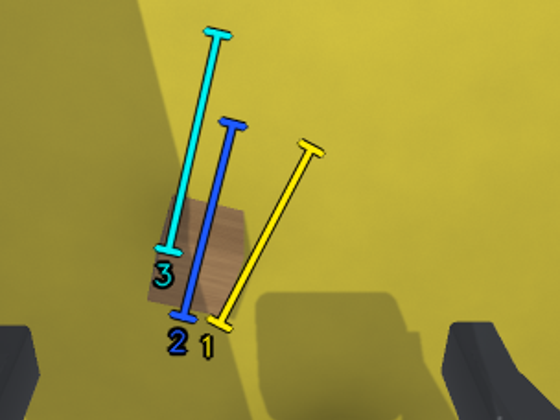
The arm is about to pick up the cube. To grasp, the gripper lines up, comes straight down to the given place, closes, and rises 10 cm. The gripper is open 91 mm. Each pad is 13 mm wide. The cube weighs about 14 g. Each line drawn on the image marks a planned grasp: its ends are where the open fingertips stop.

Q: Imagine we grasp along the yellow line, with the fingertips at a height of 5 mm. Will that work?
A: No.
